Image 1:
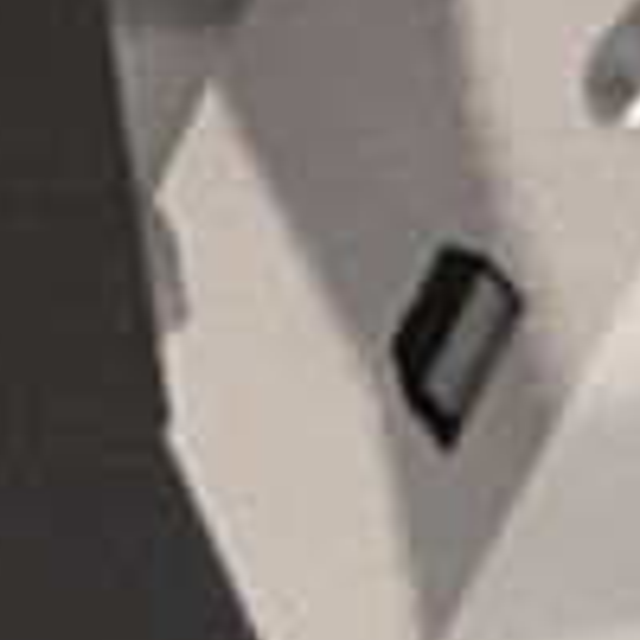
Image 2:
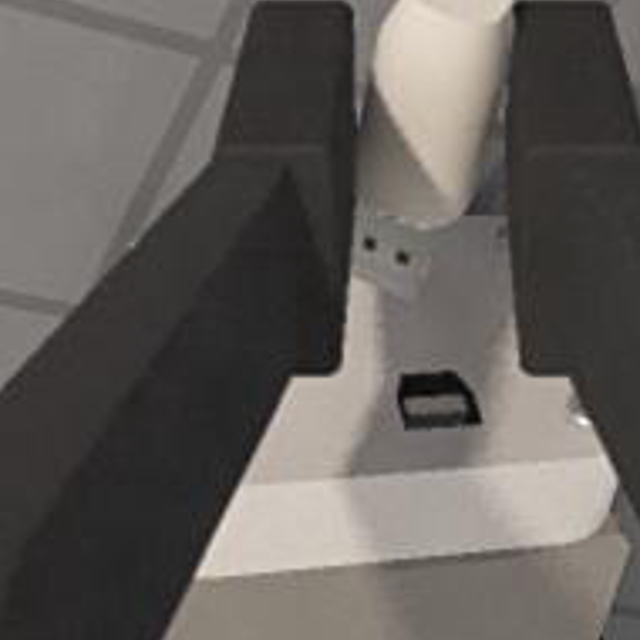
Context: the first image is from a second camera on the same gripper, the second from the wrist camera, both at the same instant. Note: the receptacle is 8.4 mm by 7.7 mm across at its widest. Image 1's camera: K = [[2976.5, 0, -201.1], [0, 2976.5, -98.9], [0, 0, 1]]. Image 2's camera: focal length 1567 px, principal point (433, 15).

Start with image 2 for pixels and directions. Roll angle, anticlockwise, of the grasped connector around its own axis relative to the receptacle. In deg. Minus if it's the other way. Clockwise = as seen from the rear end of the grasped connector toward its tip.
-32
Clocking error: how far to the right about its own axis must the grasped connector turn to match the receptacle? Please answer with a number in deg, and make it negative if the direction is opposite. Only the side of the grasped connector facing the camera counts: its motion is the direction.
32
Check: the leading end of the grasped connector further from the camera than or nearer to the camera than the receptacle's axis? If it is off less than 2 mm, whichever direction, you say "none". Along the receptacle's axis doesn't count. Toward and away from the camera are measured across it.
further
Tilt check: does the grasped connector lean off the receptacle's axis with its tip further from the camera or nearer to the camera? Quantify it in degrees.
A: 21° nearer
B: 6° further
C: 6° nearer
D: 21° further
B
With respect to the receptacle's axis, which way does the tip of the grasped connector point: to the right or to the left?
left
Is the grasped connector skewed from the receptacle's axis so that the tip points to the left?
yes
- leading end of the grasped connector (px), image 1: (132, 286)
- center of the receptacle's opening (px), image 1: (451, 337)
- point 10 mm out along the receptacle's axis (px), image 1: (271, 292)
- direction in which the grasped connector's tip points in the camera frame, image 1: [0.85, 0.21, 0.48]
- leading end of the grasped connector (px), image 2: (388, 264)
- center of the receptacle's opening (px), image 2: (436, 399)
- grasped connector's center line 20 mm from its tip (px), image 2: (425, 125)
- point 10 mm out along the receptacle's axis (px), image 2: (452, 329)
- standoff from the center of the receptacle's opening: 11.6 mm
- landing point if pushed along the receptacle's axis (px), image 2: (373, 345)
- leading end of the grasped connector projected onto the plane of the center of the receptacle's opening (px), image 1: (333, 335)
